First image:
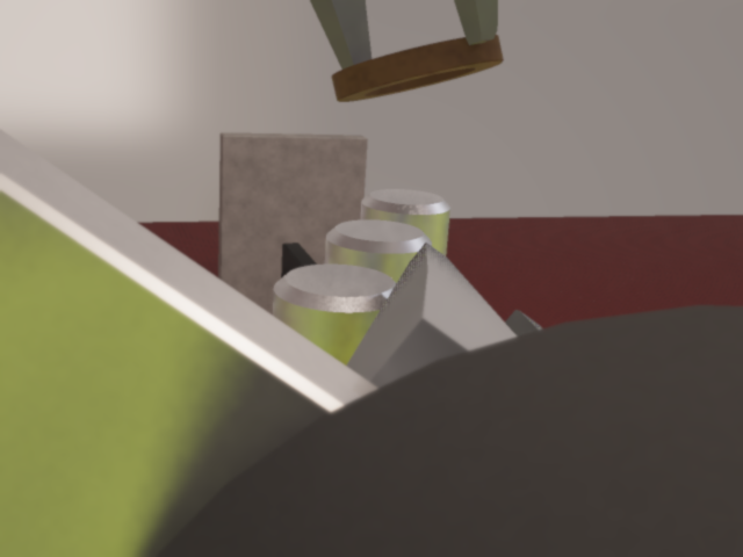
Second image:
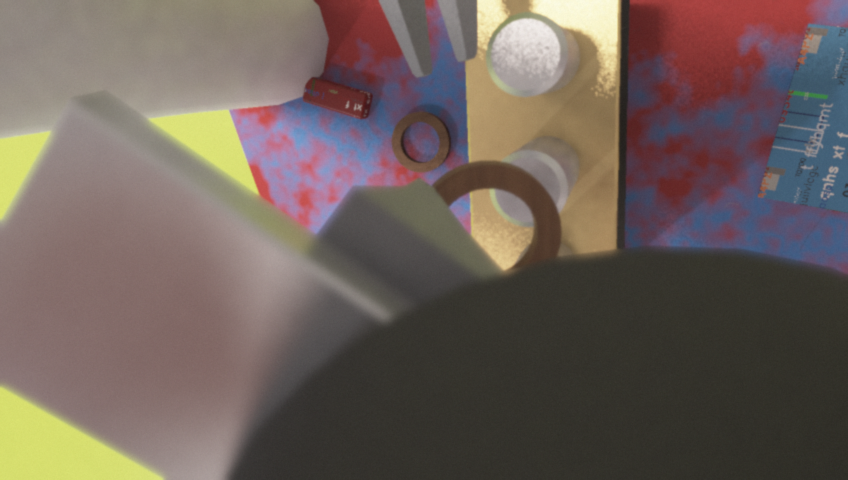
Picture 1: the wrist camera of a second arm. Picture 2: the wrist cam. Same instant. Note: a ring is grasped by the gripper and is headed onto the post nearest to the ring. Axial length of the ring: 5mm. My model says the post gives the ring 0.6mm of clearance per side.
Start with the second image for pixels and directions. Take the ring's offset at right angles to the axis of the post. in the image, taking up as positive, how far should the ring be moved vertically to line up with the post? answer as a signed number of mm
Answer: +5 mm

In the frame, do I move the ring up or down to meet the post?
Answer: up

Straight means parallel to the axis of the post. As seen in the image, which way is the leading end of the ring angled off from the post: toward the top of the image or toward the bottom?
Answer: top

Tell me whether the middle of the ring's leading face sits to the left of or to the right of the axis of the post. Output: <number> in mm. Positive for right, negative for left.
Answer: -5

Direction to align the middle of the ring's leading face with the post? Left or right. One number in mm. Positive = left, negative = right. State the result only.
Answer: -5

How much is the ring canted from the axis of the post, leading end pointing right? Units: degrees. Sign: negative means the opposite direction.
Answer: -18.4
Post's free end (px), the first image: [379, 230]
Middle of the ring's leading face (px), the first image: [419, 82]
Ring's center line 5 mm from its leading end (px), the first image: [414, 58]
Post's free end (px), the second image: [526, 190]
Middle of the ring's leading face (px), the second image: [485, 230]
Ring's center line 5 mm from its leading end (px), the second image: [487, 236]
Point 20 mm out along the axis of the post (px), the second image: [515, 203]
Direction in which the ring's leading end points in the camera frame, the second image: [0.00, -0.32, 0.95]
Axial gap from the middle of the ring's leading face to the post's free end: 32 mm
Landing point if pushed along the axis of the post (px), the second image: [508, 205]
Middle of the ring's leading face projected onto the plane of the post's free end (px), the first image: [408, 228]
